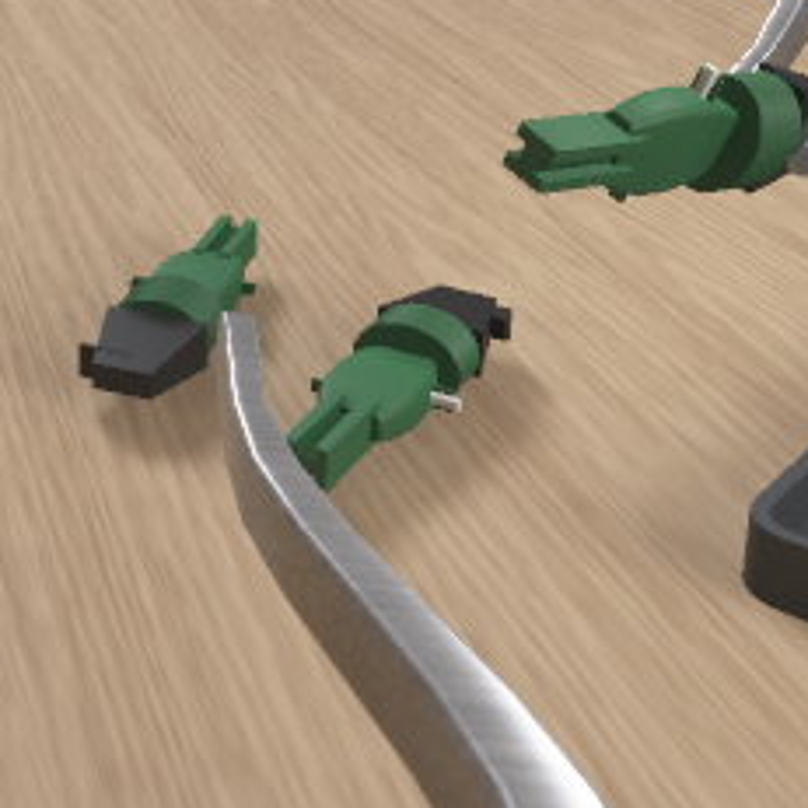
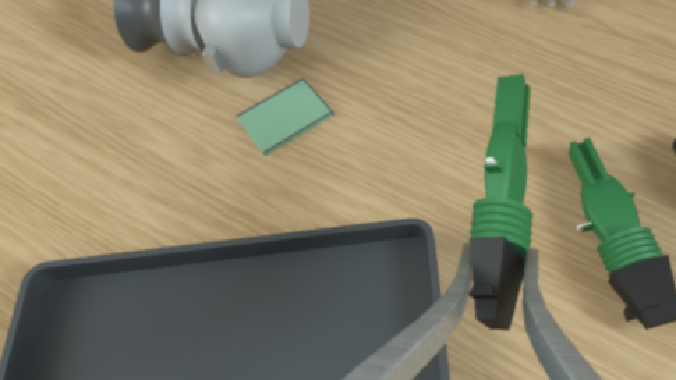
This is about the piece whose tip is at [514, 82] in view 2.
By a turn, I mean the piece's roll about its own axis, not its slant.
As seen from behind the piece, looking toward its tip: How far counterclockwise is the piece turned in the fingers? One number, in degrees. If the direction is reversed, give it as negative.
+19
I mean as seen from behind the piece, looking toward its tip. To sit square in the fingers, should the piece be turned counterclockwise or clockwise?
clockwise
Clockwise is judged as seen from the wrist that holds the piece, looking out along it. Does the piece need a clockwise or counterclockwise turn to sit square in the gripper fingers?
clockwise
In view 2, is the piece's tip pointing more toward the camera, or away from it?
away
